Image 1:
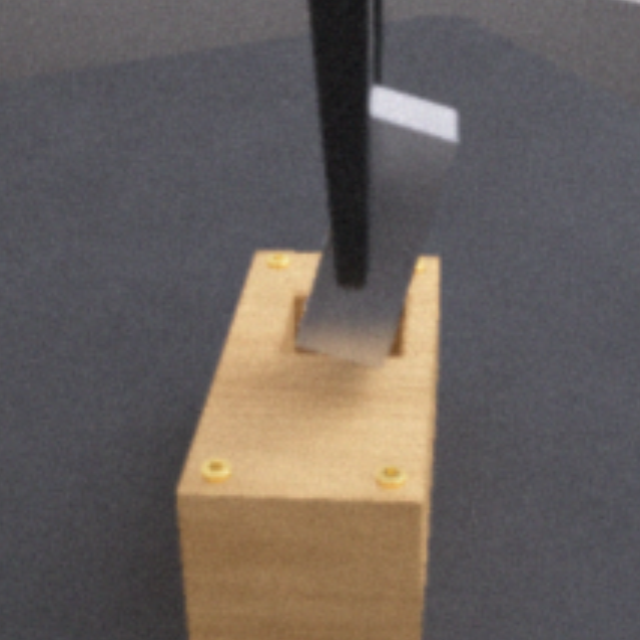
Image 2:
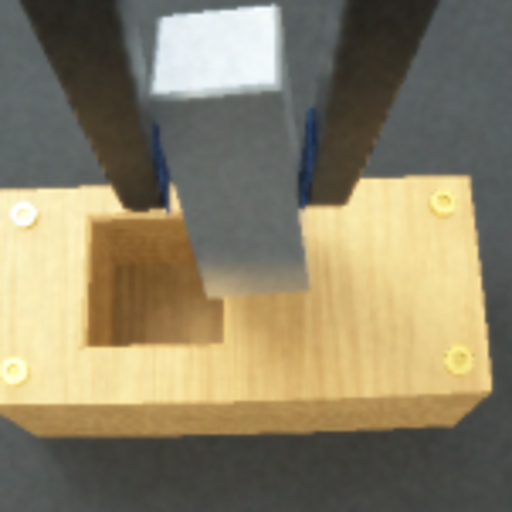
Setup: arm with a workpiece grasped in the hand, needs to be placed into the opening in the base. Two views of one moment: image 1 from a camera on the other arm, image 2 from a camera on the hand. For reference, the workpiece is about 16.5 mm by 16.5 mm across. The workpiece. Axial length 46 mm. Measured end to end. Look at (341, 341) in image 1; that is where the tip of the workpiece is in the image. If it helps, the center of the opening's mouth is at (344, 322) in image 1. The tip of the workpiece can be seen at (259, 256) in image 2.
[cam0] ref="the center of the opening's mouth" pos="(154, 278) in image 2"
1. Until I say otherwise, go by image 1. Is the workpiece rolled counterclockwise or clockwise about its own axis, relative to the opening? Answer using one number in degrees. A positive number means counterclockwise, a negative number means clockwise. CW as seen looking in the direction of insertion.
0
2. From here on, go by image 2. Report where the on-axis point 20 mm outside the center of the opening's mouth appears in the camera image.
(137, 237)
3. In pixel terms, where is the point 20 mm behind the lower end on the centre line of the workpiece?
(242, 178)
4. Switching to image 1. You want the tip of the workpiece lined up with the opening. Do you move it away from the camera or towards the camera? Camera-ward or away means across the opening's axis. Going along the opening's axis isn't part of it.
away
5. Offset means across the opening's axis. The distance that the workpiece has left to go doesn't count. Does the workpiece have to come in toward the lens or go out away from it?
out
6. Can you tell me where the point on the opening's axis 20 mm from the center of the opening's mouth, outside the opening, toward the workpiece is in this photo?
(343, 232)
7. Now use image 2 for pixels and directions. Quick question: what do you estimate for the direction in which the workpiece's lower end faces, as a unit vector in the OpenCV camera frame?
[0.11, 0.60, 0.79]
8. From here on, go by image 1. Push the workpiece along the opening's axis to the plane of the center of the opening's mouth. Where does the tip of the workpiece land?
(342, 371)
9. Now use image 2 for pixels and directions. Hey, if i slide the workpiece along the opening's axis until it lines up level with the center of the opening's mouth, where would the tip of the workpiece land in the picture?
(259, 269)
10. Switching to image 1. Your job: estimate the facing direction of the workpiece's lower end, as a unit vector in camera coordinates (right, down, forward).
[-0.30, 0.88, 0.38]
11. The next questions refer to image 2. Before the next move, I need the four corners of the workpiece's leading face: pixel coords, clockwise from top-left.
(215, 224), (302, 217), (305, 290), (213, 296)
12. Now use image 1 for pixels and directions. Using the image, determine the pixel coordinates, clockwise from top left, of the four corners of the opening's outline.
(293, 292), (406, 296), (400, 355), (277, 351)
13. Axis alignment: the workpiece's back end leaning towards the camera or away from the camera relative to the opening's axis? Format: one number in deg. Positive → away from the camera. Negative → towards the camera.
+4
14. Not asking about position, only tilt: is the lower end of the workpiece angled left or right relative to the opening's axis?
left
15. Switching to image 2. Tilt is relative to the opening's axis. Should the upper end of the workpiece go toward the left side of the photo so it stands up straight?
No
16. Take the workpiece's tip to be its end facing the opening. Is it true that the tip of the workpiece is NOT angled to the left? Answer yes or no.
yes
